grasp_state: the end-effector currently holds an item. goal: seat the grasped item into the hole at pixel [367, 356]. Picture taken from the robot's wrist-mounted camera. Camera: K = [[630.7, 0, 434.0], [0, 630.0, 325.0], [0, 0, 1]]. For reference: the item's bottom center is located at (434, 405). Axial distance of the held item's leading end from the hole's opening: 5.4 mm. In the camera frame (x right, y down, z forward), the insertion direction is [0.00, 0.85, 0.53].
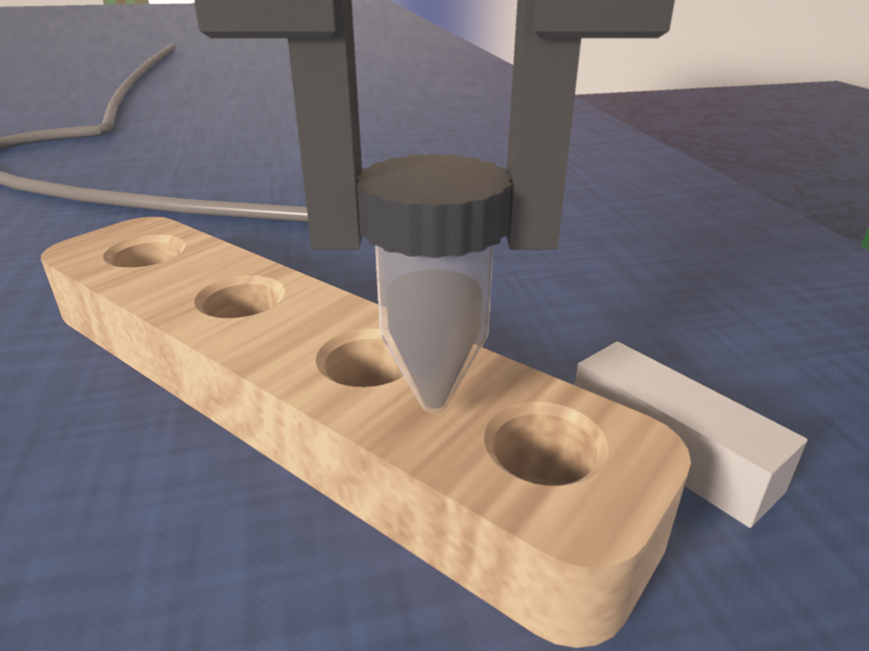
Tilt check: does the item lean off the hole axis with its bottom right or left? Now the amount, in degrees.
0 degrees

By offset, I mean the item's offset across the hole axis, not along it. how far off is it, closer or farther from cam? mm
closer, 25.7 mm

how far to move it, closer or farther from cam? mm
farther, 25.7 mm
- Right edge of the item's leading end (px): (446, 404)
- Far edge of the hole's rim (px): (368, 332)
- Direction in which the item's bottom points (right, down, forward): [0.00, 0.85, 0.53]
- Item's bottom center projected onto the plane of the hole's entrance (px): (434, 426)
